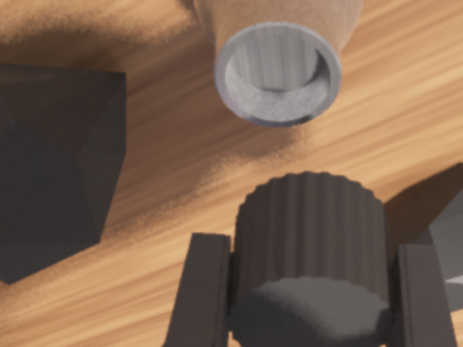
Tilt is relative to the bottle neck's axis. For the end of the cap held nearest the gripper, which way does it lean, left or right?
left
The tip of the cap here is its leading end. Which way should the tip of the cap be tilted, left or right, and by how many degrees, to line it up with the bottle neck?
Left, 2 degrees
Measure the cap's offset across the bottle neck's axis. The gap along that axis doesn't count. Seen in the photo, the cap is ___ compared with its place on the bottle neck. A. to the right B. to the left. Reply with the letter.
A
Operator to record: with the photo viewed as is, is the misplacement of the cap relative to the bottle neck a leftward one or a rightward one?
Rightward
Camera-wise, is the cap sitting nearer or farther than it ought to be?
farther
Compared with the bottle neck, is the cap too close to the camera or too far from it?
Too far
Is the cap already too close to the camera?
No
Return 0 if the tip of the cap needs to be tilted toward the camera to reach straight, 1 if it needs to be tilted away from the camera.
0
